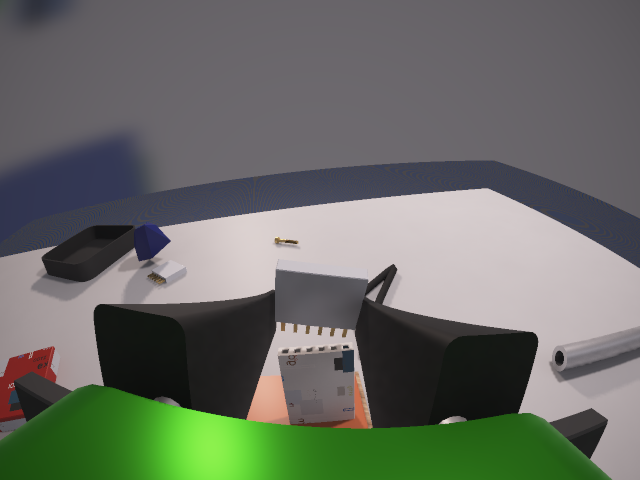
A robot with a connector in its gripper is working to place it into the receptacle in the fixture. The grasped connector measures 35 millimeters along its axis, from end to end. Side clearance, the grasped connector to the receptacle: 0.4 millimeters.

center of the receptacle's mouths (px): (315, 349)
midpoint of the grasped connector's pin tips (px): (313, 333)

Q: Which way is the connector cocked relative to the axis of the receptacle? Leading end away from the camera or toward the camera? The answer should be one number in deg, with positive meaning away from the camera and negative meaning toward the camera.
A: 20.6

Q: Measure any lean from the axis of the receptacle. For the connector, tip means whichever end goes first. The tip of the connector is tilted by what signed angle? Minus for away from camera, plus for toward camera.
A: -20.6°
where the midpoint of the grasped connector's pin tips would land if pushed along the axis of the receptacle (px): (314, 345)
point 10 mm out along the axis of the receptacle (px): (313, 329)

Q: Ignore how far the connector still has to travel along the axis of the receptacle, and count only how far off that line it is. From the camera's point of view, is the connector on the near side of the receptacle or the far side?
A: The far side.

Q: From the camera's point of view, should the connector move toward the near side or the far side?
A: Toward the near side.
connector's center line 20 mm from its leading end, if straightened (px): (309, 289)
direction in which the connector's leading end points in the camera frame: [-0.10, 0.83, 0.55]
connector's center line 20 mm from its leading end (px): (318, 299)
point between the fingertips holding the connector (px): (316, 313)

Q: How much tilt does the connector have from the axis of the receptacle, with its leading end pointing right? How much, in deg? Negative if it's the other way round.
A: -8.4

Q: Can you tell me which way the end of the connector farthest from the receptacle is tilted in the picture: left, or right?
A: Right

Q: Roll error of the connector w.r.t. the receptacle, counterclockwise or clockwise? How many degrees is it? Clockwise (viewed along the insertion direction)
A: 5.1 degrees clockwise

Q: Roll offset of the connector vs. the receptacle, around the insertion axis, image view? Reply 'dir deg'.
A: cw 5.1
